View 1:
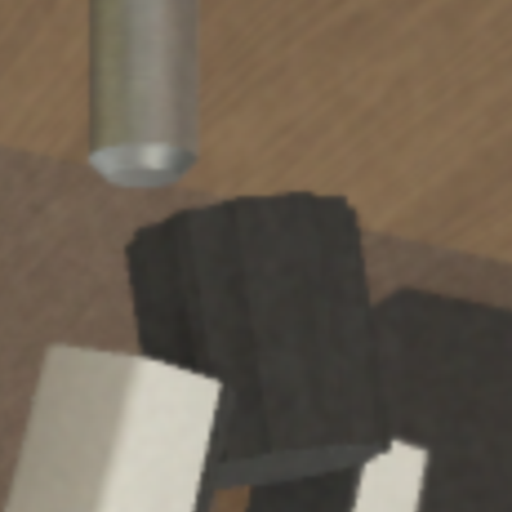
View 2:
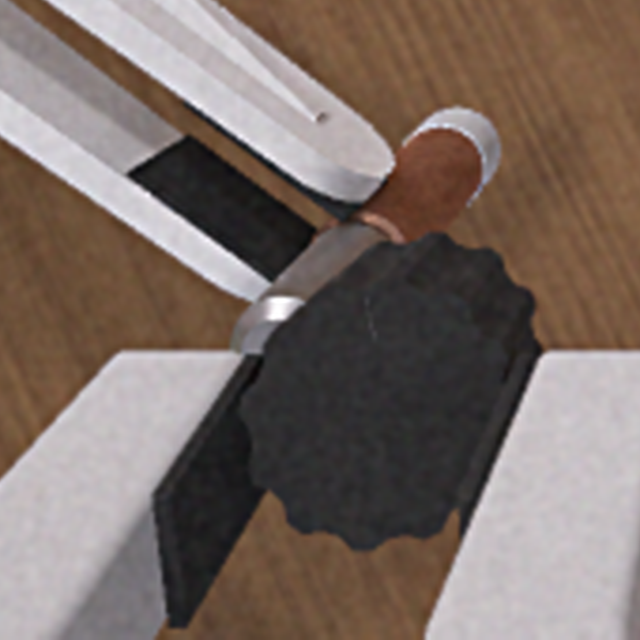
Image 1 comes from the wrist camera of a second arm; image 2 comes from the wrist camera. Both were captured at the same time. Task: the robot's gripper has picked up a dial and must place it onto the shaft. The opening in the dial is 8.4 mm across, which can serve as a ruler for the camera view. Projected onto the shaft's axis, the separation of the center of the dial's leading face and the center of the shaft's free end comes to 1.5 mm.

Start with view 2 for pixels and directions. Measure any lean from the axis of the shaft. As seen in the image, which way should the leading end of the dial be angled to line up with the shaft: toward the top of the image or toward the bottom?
top
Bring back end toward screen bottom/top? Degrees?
Toward screen bottom, 7°
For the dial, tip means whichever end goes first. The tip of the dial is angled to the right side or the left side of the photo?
It is angled to the left side.
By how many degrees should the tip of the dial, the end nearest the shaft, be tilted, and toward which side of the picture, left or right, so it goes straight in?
4° to the right
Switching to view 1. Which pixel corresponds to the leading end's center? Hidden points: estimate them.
(239,228)
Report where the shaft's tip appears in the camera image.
(143,177)
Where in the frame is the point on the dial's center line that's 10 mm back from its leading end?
(258,354)
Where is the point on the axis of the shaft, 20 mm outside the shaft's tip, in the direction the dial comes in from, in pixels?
(143,448)
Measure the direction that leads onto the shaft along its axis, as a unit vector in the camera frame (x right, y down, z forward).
[0.00, -1.00, -0.02]
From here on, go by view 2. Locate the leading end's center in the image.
(424,350)
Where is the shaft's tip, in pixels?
(276,353)
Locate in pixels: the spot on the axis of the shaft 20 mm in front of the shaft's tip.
(183,457)
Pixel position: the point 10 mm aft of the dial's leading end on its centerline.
(401,381)
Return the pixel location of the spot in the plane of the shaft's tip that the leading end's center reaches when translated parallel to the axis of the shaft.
(428,343)
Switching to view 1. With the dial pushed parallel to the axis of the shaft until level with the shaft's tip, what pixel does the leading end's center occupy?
(239,208)
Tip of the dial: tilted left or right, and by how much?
Left by 9°
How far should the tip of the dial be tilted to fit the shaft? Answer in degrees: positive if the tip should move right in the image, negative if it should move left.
+9°
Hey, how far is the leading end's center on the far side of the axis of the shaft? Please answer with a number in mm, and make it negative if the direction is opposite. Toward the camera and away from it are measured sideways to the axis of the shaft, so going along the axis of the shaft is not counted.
9.2
